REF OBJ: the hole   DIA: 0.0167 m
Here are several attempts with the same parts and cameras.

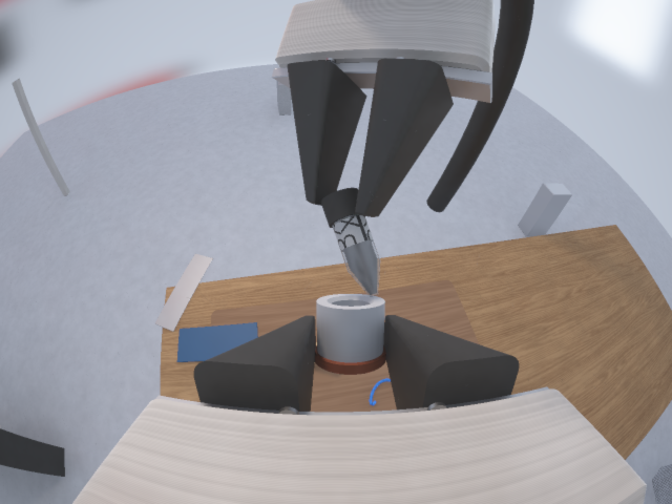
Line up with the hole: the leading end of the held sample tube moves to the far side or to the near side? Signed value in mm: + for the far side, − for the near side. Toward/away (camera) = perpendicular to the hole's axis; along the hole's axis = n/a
-6.4
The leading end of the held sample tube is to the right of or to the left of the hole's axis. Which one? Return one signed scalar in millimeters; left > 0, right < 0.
-10.0
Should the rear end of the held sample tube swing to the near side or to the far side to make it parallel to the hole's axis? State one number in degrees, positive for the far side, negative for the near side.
-10
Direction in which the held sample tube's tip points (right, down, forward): [0.31, 0.94, -0.11]
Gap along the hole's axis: 0.9 mm

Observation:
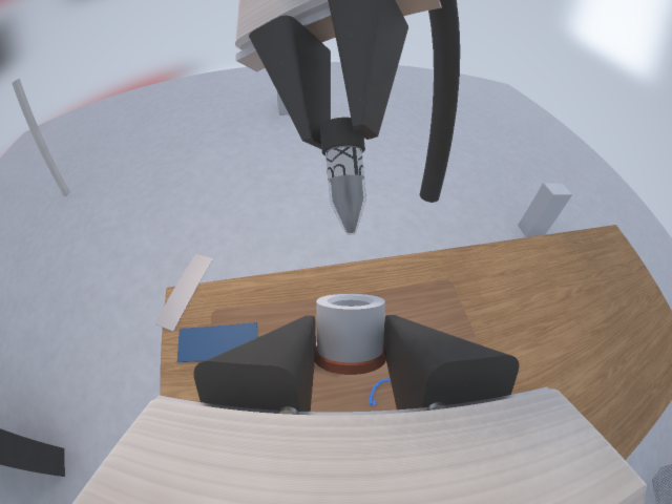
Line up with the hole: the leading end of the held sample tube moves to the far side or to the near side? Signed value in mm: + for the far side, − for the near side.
0.1
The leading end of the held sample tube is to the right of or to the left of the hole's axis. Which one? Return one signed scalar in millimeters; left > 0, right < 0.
0.0
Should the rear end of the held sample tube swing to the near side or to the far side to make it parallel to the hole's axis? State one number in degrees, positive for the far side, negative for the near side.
-2
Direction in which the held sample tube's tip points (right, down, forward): [0.08, 1.00, 0.05]
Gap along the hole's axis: 27.5 mm

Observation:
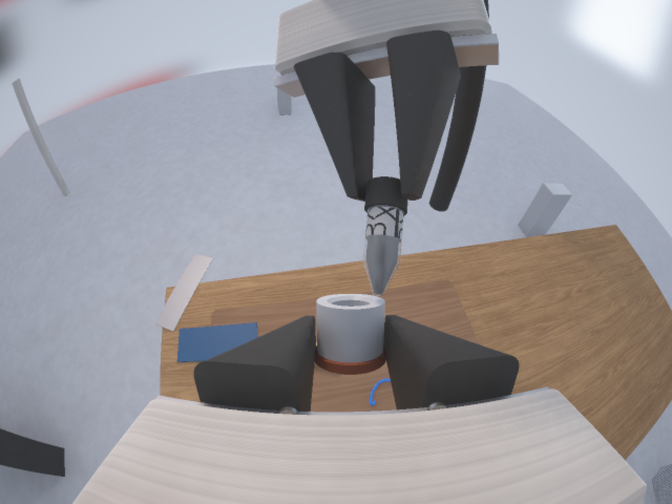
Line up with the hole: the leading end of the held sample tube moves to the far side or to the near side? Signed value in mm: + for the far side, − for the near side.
4.5
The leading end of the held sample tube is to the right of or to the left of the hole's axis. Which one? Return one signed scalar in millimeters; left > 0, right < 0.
-11.2
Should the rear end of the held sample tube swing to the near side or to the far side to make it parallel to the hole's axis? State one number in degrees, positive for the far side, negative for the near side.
-14
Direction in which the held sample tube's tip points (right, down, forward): [-0.12, 0.98, -0.14]
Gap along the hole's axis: 3.2 mm

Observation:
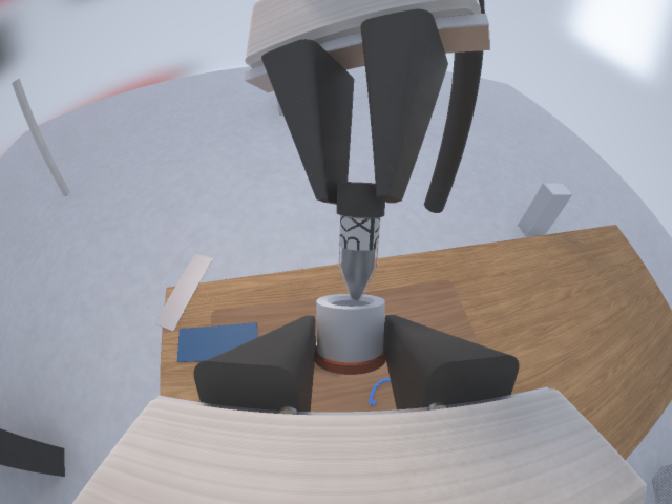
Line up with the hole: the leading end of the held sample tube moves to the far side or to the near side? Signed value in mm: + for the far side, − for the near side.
1.7
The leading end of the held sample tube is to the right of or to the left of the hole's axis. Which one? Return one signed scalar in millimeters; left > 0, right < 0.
-2.0
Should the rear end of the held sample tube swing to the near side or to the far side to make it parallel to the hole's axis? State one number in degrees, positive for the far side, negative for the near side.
11
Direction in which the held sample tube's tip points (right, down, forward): [-0.03, 0.96, 0.29]
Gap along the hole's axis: 0.5 mm
